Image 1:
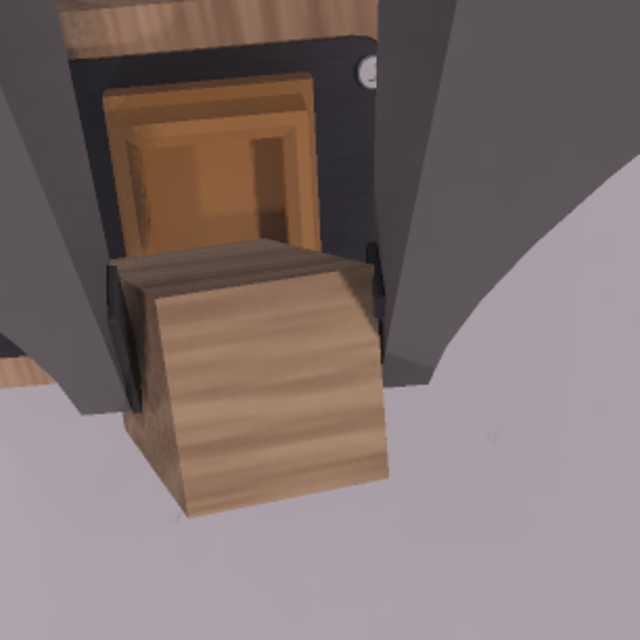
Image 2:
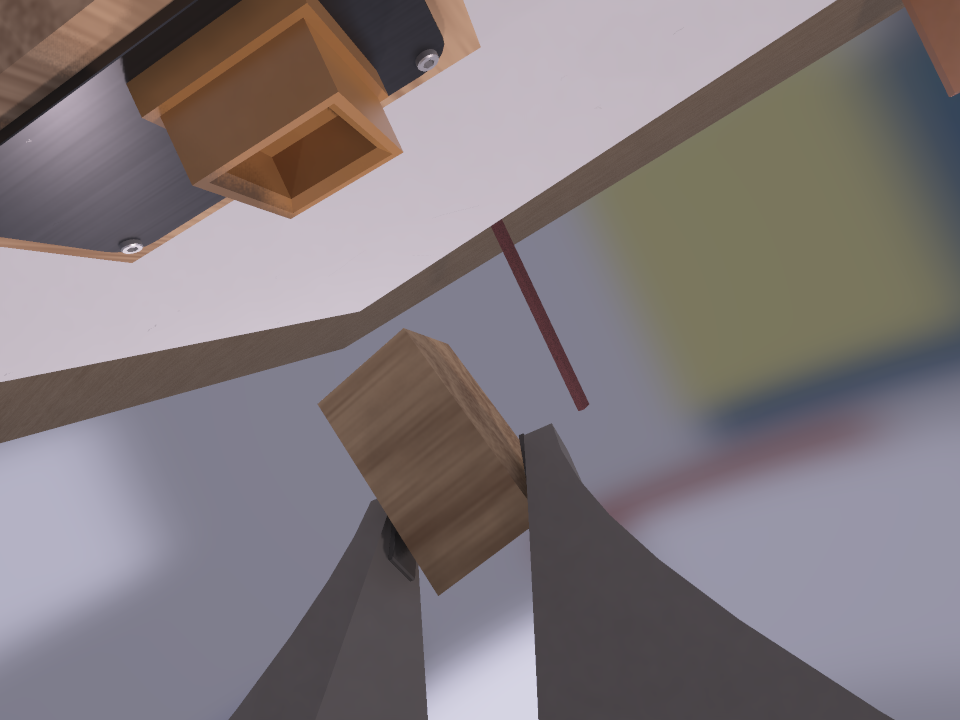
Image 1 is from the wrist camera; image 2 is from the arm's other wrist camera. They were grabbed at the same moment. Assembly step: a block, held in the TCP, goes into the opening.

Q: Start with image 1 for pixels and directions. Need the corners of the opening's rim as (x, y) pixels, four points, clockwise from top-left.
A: (140, 152), (283, 139), (292, 280), (159, 292)
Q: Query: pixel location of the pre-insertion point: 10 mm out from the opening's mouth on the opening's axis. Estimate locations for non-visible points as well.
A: (220, 237)
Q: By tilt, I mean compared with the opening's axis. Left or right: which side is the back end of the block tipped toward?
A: Right
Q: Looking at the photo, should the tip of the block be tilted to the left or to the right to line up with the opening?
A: To the right.
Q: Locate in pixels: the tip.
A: (192, 335)
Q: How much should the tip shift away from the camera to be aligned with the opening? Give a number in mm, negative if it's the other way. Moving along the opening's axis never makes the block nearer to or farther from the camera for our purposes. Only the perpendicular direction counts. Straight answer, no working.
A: -2.7
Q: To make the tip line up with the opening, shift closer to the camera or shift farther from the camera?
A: Closer
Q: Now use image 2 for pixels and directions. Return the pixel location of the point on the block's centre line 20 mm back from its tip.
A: (444, 452)
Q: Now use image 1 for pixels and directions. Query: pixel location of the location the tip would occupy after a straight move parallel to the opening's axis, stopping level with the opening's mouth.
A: (194, 235)
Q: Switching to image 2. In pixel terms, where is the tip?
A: (388, 371)
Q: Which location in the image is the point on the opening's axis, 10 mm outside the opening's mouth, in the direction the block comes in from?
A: (331, 212)
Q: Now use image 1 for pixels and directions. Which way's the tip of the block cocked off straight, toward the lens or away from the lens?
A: Away
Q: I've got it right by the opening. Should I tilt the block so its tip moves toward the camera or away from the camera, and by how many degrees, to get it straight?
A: Tip toward the camera, 13.6°
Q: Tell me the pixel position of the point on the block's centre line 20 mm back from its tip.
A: (230, 360)
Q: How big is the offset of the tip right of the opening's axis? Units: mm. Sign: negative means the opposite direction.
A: -4.1
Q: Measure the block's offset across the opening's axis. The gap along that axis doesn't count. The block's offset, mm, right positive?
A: -4.1 mm
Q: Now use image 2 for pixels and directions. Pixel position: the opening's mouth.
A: (310, 166)
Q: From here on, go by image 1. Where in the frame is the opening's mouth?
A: (219, 218)
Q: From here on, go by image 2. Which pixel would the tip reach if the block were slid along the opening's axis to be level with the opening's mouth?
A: (298, 180)
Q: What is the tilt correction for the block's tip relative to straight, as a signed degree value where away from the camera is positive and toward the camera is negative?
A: -16.6°
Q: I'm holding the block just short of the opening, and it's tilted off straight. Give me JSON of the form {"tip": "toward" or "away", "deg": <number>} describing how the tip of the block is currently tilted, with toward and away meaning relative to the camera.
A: {"tip": "away", "deg": 16.6}
